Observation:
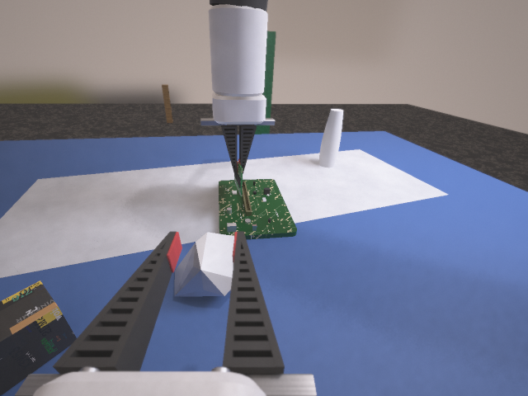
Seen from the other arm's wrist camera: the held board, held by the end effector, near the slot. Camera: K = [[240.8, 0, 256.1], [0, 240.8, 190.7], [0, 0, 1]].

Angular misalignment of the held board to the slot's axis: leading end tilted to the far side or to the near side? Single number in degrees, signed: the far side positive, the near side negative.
-13

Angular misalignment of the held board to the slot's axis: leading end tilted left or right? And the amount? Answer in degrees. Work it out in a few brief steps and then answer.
Leading end at (237, 188)
30 mm back along its center line: (238, 166)
If it were straight, that would be at (237, 168)
The difference has a component of 0.4 px right
At about 0.77 px/mm, that's 0.4 / 0.77 = 0.5 mm
Its top leans asin(0.5 / 30) = 1° that way, so its leading end points left
So: 1° left

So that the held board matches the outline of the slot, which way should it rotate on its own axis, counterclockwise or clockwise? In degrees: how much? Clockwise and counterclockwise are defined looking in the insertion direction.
2° clockwise

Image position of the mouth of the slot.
(245, 194)

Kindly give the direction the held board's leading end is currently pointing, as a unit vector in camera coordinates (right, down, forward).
[-0.05, 0.96, 0.29]

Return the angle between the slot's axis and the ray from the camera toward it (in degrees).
59

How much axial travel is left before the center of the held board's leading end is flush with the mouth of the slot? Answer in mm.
10.3 mm

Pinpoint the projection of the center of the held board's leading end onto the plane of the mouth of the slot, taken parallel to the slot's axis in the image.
(237, 194)

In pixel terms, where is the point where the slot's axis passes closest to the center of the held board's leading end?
(245, 188)
